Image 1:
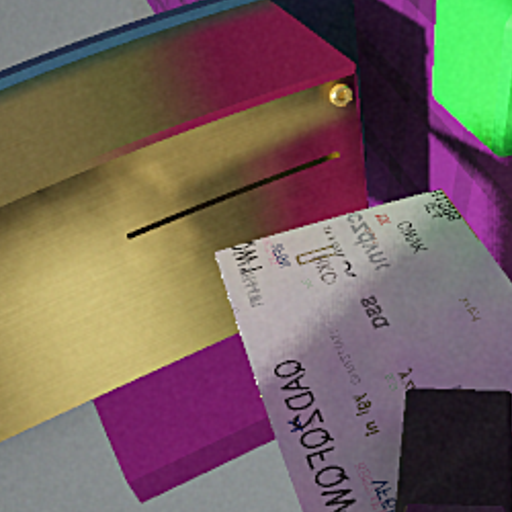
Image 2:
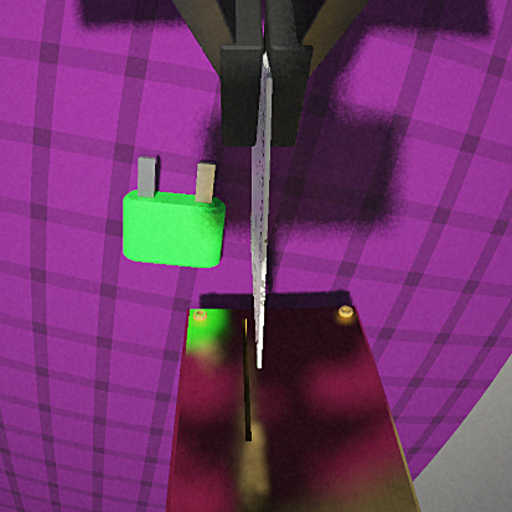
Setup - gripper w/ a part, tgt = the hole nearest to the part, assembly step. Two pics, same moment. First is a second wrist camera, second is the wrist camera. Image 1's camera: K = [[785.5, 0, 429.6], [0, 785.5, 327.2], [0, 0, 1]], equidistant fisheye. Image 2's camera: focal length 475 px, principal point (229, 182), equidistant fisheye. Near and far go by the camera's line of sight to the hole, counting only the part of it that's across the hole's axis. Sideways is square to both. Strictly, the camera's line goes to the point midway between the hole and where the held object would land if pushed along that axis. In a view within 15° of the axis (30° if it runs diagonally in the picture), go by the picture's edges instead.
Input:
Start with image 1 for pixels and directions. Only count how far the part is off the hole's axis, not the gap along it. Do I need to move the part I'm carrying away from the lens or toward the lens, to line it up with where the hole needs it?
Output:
I need to move it toward the lens.

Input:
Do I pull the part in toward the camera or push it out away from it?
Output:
Pull it in toward the camera, 8.9 mm.

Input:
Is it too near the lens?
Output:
No

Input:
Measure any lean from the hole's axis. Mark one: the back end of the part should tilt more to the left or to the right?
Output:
right

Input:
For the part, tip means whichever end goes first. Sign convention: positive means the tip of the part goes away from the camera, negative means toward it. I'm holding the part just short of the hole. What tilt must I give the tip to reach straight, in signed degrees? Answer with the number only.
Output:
-4

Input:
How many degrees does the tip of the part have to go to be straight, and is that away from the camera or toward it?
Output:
4°, toward the camera

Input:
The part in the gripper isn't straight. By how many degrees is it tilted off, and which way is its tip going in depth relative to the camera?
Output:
4°, tip away from the camera

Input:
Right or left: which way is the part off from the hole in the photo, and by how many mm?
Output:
Right, 12.9 mm

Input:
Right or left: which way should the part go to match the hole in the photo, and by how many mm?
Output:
Left, 12.9 mm
